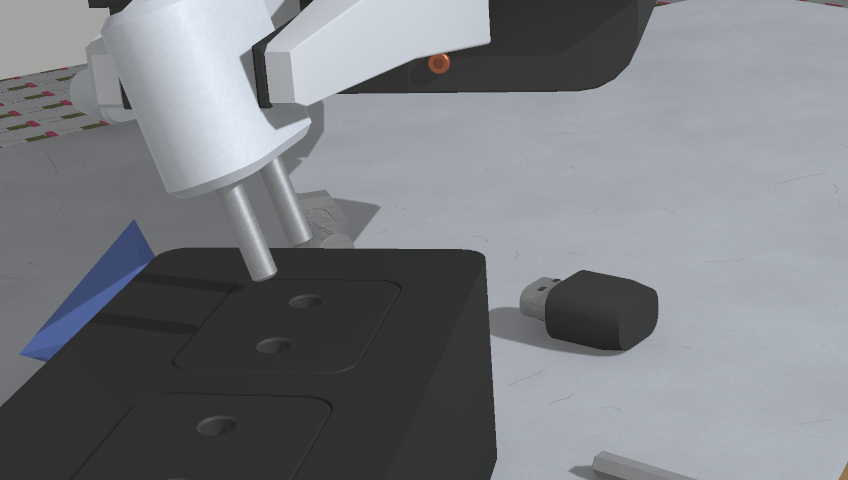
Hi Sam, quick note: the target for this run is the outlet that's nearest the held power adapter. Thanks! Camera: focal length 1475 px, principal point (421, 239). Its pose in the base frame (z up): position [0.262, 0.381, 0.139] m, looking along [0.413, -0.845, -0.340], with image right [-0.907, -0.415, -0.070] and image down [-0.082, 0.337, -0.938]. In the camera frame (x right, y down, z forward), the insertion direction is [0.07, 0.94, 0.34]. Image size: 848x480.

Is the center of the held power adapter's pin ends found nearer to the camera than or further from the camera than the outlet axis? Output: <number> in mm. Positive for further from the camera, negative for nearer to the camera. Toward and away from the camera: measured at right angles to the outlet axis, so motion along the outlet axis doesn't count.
+1.7
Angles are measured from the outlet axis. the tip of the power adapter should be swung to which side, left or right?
left
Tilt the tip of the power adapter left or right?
Left
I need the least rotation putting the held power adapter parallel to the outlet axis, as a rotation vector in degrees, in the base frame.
[0, -18, 0]
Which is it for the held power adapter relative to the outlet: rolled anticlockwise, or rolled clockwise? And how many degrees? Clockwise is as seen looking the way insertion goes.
1° clockwise
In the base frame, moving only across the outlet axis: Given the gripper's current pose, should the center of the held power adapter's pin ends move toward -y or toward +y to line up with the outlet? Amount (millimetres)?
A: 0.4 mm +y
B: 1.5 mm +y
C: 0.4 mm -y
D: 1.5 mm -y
B
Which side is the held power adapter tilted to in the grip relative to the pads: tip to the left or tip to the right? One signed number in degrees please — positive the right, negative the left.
+18
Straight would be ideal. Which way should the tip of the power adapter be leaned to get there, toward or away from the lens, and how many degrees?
Away from the lens, 10°
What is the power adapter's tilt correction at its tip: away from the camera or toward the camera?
The tip needs 10° away from the camera.
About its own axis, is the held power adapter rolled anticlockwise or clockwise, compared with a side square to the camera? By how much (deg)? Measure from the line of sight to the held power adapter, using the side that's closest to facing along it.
25° clockwise
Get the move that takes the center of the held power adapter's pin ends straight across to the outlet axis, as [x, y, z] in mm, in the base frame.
[-0.9, 1.5, 0.0]
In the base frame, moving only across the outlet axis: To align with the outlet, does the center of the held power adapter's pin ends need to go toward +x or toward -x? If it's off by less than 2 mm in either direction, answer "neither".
neither
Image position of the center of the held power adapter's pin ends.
(284, 260)
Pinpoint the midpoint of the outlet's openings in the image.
(291, 322)
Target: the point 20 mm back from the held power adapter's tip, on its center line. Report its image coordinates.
(240, 151)
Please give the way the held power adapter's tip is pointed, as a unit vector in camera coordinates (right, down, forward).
[0.35, 0.91, 0.20]
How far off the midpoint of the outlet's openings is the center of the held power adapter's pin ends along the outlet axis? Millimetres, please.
10.8 mm
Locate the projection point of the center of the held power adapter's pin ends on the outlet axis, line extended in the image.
(285, 263)
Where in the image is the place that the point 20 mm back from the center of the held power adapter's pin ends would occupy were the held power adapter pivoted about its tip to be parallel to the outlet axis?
(272, 147)
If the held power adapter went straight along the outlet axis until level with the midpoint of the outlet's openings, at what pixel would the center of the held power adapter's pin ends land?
(291, 318)
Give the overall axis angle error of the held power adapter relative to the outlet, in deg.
18
